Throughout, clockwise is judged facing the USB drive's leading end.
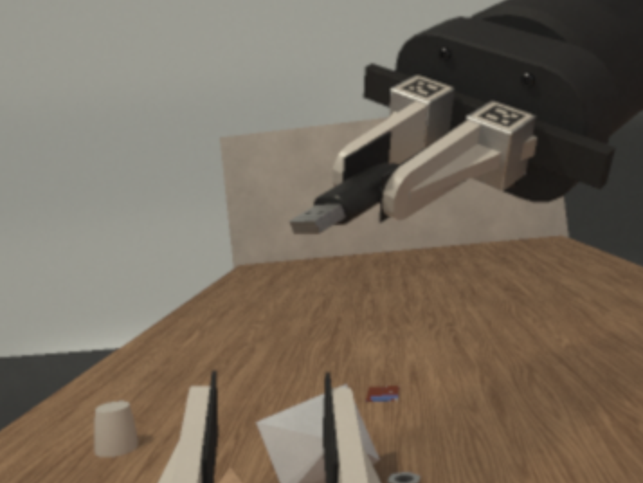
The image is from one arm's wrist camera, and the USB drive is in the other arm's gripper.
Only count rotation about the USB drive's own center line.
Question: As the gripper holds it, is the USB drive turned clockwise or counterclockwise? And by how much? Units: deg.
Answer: counterclockwise, 27.8 degrees

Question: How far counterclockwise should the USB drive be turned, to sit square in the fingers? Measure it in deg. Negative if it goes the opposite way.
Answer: -27.8

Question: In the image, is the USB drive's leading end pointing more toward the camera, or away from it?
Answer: toward
